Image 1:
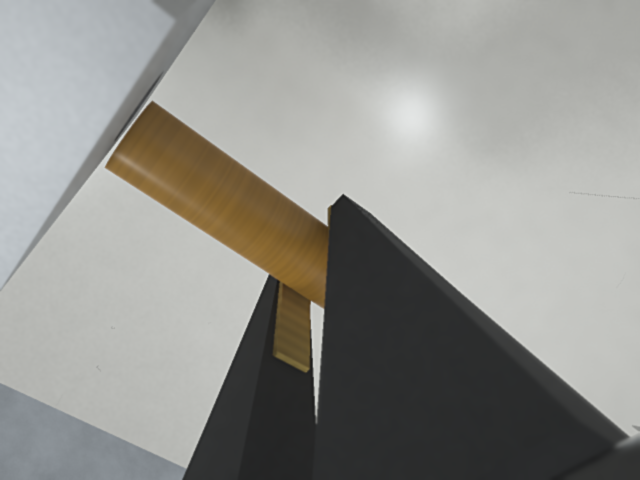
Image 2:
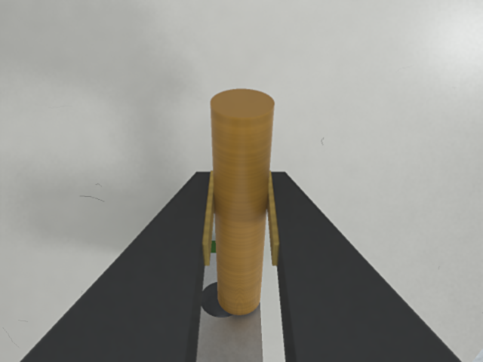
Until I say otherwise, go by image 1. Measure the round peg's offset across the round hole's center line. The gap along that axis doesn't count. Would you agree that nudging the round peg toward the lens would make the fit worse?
No
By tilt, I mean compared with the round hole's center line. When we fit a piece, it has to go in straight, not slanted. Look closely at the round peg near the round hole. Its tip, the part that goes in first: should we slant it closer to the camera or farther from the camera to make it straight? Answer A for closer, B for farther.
A
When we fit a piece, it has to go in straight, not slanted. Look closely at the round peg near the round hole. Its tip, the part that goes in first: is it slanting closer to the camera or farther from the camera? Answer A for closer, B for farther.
B
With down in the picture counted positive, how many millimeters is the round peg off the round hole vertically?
5 mm
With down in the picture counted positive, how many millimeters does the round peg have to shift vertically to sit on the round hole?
-5 mm
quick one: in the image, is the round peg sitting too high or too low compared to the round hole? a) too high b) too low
b
